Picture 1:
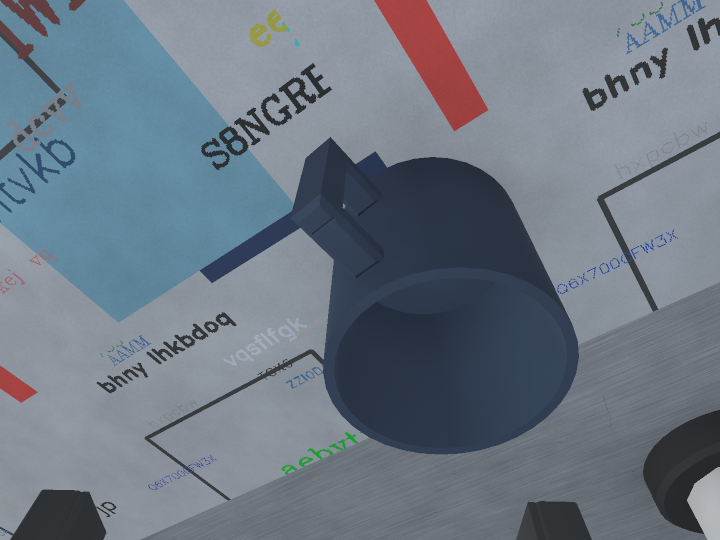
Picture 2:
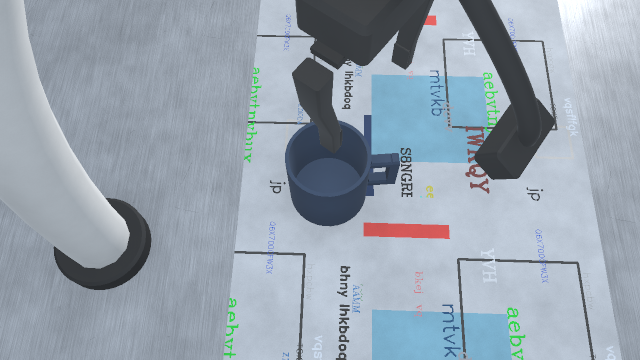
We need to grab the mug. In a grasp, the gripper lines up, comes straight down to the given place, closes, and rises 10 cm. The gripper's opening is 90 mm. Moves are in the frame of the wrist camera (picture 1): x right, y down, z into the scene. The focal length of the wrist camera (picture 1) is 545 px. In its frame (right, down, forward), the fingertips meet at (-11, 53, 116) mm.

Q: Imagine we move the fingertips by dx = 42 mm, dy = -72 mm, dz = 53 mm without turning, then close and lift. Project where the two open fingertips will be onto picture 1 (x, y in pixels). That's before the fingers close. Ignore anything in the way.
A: (317, 203) and (606, 209)

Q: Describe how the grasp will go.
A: A finger hits the mug on the way in.
